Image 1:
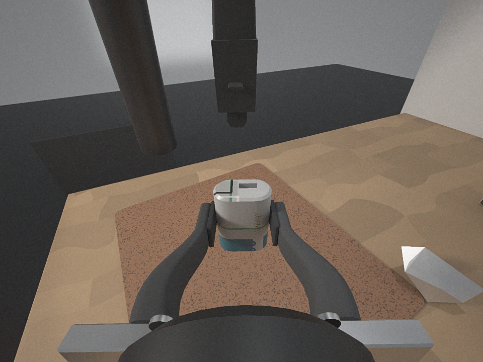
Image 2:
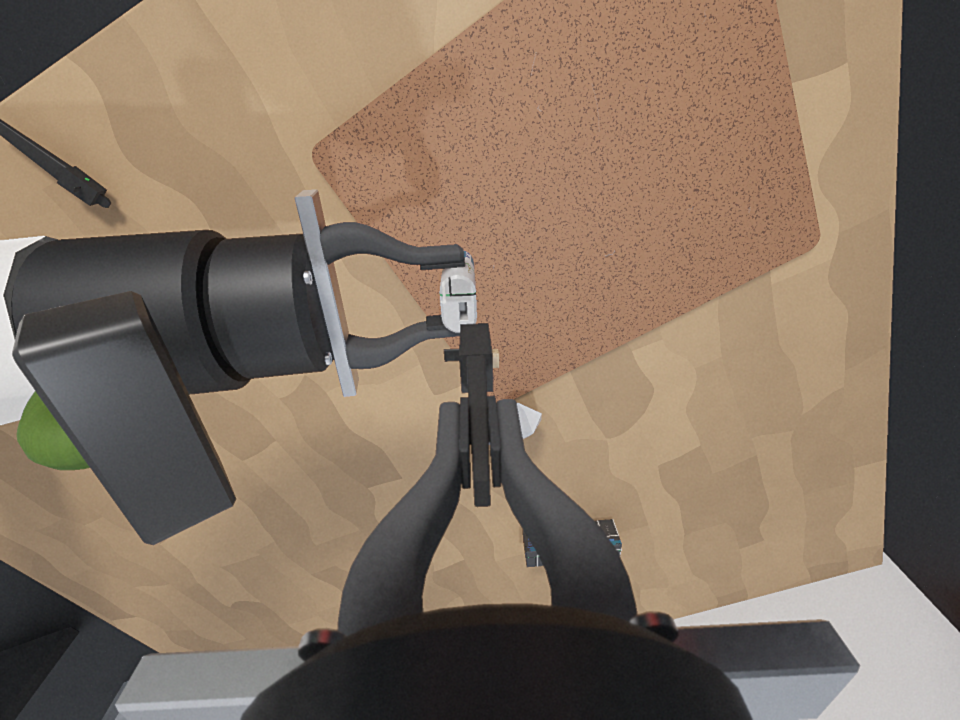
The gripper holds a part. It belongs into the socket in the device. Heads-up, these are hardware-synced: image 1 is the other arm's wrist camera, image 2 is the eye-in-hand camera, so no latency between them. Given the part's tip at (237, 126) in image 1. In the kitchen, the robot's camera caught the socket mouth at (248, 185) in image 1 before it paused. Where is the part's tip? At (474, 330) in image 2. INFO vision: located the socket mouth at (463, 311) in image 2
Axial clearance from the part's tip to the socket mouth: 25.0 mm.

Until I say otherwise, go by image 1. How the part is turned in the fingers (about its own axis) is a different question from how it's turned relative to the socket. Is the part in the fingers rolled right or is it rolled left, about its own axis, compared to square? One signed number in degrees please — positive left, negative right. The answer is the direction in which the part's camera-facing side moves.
0

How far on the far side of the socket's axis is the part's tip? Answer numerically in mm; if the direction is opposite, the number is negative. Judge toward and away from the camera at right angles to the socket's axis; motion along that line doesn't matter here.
4.2

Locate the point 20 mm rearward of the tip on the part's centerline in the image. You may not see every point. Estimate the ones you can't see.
(235, 67)

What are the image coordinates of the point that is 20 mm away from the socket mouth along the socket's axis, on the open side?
(248, 143)

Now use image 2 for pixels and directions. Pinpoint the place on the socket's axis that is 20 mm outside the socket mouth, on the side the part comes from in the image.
(463, 334)

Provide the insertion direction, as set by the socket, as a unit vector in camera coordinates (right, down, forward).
[-0.03, -0.52, 0.86]

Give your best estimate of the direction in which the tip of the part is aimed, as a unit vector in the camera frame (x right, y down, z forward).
[-0.03, -0.52, 0.86]

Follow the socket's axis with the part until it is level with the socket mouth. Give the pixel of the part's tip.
(473, 301)

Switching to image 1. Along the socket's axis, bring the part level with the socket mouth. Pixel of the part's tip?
(238, 179)
